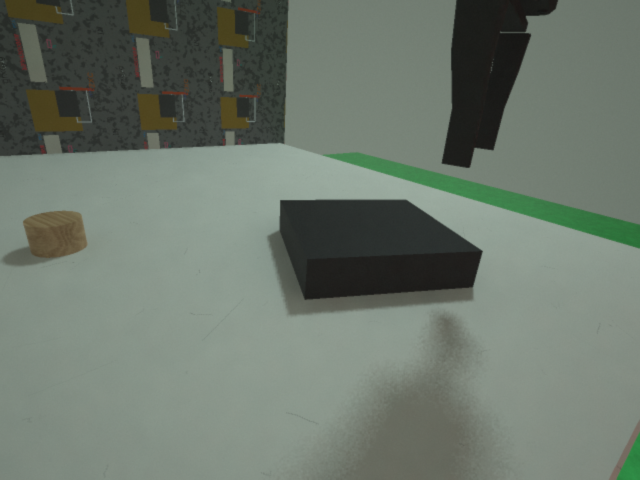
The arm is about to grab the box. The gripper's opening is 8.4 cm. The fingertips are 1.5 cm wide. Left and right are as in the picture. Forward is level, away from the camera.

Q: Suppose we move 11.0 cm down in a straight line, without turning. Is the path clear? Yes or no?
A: No
